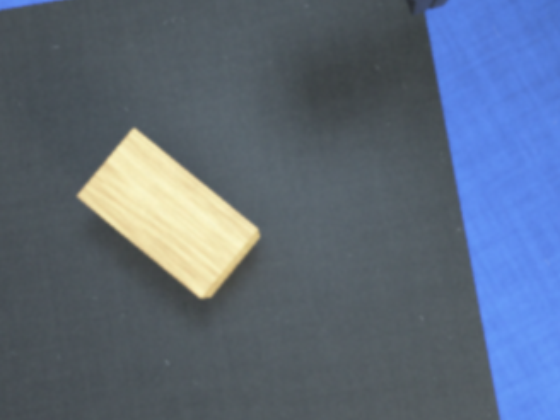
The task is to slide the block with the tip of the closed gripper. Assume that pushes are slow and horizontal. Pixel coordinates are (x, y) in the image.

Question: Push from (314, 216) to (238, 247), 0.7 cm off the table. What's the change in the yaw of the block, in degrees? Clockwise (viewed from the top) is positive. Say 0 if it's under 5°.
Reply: 28
